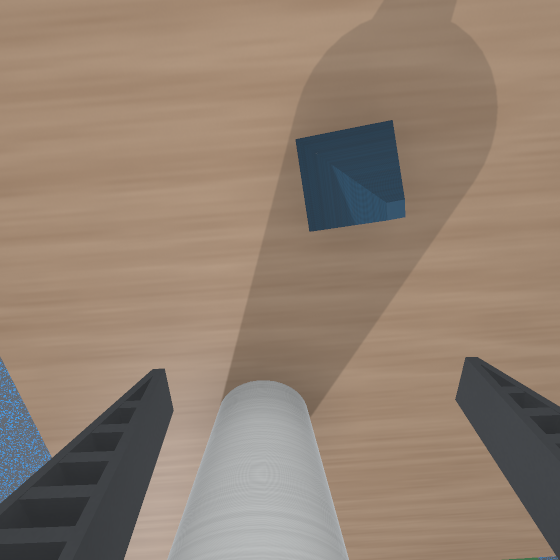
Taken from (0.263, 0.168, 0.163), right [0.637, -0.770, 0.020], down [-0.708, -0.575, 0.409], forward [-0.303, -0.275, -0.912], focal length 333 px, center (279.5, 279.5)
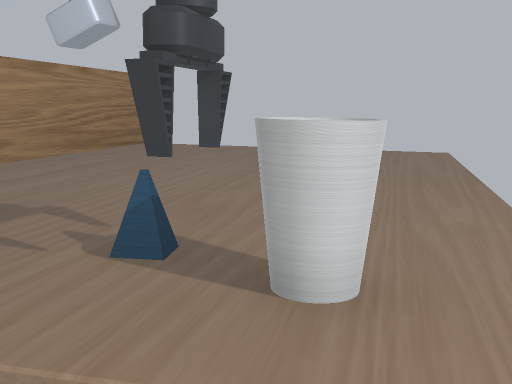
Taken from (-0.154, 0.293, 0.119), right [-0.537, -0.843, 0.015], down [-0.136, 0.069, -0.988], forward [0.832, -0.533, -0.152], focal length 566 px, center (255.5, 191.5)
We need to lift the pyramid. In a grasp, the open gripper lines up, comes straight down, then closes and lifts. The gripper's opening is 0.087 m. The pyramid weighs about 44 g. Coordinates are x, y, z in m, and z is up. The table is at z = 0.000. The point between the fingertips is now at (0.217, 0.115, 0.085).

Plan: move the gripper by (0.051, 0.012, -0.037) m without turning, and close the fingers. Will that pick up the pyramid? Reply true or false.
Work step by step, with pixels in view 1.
Open fingertips: (249, 207) and (502, 199)
Their height above the table: 0.048 m
Way in: clear.
The fingers overlap it by 0.018 m from their tips.
Width at the pads: 0.017 m
Once gripped, the pads press on it about 15° from head-on.
Weight: about 44 g
Center of mass: (357, 185), 0.001 m horizontally from the middle of where it's gripped
The pads can hold that.
Answer: true

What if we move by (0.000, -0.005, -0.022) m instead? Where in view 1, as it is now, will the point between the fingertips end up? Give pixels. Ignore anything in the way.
(317, 348)

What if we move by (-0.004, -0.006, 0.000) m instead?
(321, 401)

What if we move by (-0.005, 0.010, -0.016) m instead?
(278, 346)

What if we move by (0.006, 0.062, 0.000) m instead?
(141, 244)
